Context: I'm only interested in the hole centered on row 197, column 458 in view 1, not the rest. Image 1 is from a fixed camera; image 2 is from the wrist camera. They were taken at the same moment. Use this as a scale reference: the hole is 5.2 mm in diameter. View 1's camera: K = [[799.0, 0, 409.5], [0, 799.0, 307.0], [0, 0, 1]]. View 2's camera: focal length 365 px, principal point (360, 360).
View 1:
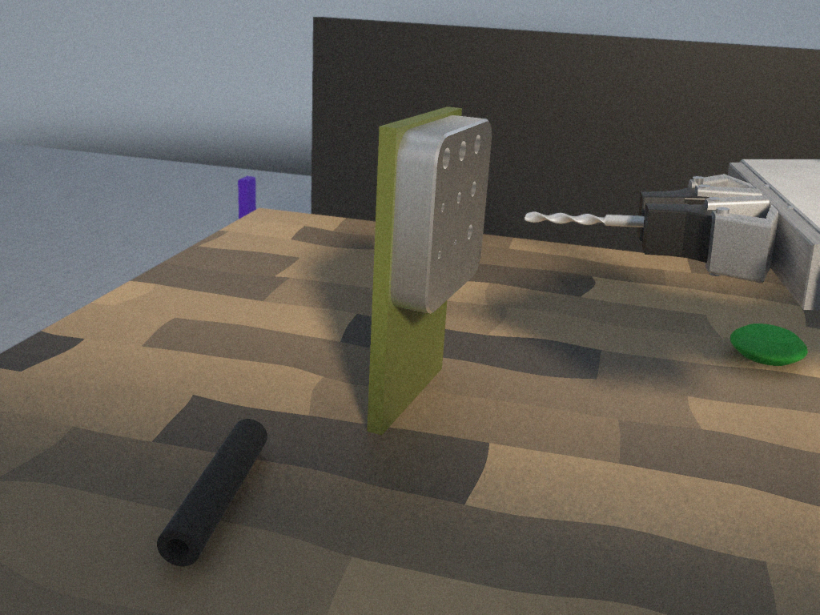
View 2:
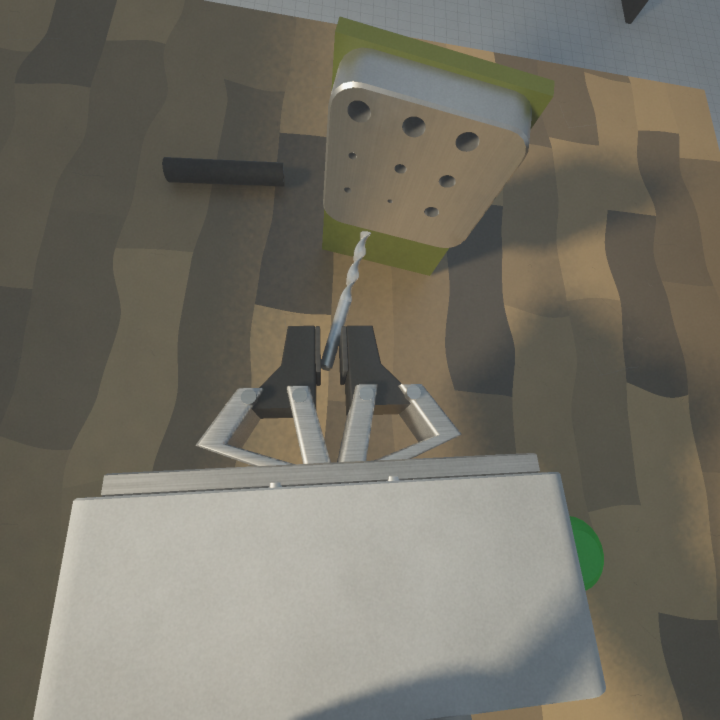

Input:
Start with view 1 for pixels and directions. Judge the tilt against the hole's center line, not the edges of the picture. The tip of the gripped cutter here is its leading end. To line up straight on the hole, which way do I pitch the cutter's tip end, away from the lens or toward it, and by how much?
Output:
Toward the lens, 5°
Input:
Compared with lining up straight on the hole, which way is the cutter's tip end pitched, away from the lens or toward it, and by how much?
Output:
Away from the lens, 5°
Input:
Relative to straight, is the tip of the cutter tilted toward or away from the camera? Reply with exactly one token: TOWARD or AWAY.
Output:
AWAY
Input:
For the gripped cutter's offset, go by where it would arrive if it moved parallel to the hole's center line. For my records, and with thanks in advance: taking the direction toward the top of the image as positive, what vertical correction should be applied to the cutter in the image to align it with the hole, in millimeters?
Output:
+3.9 mm
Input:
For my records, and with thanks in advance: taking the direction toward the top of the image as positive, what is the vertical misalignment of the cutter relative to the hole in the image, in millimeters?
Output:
-3.9 mm
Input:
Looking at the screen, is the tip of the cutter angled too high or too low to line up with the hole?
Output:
Too low
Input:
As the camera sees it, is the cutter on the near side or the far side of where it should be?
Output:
the near side
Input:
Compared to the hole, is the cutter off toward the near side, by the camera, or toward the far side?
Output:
Toward the near side, 8.0 mm.
